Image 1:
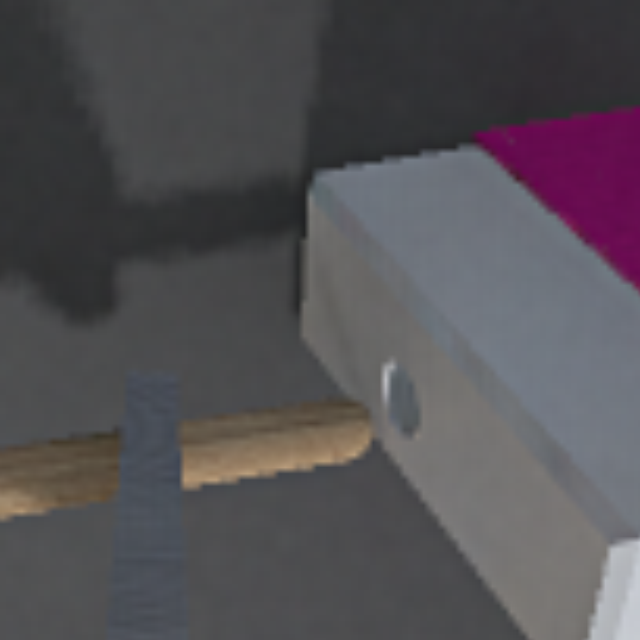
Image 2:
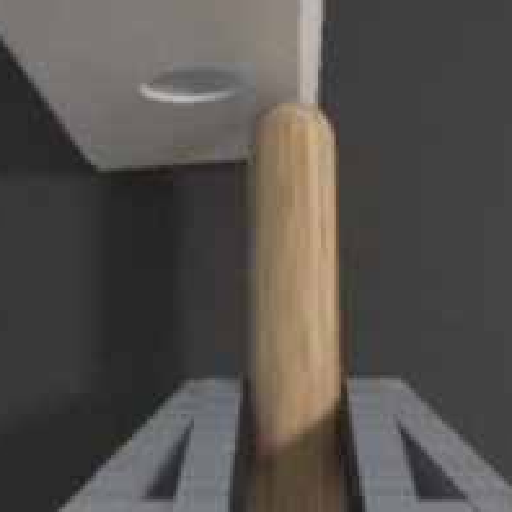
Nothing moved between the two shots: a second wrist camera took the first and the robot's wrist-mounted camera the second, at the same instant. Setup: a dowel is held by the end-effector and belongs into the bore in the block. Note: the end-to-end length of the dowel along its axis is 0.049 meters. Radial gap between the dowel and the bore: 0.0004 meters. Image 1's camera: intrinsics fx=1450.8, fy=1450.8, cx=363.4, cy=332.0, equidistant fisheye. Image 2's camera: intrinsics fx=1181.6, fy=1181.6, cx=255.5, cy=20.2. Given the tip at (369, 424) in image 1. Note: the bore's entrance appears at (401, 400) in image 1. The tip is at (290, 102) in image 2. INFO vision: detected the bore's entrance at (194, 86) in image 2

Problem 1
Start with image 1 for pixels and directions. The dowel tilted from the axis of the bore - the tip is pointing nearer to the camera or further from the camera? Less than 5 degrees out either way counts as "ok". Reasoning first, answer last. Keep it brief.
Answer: If it were straight, the dowel would be seen about 68° from end-on
It's seen about 66° from end-on
Its rear end leans 68 - 66 = 2° nearer to the camera, so its tip points further from the camera
=> ok
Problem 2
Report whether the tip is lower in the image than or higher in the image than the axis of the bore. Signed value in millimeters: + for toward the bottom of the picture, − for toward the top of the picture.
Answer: +1.8
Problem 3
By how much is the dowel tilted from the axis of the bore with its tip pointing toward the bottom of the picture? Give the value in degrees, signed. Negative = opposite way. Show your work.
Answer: Tip at (369, 424)
30 mm back along its center line: (135, 461)
If it were straight, that would be at (137, 481)
The difference has a component of 19.3 px toward the top of the picture
At about 8.63 px/mm, that's 19.3 / 8.63 = 2.2 mm
Its rear end leans asin(2.2 / 30) = 4° that way, so its tip points toward the bottom of the picture
=> +4
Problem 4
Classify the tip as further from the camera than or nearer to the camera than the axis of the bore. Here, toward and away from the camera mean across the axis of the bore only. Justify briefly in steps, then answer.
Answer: Image 1: tip at (369, 424), bore at (401, 400)
Image 2: tip at (290, 102), bore at (194, 86)
Let g be the gap along the axis, d the offset away from image 1's camera, and s the offset downward in image 1
s ≈ 1.8 mm
In image 1 it looks 4.4 mm out along the axis: 0.92 g + 0.4 d = 4.4
In image 2 it looks 8.7 mm across the axis (right is positive): 0.71 d + 0.7 s = 8.7
Solving: g = 0.2 mm, d = 10.5 mm
=> further
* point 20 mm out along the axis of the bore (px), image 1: (241, 439)
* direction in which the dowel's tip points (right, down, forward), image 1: [0.91, -0.12, 0.40]
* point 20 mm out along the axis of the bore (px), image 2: (208, 322)
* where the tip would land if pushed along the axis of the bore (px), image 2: (290, 99)
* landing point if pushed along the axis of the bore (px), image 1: (371, 424)
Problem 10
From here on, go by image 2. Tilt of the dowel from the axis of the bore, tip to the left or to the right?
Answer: right
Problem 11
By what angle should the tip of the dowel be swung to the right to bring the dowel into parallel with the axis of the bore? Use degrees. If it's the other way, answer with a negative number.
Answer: -4
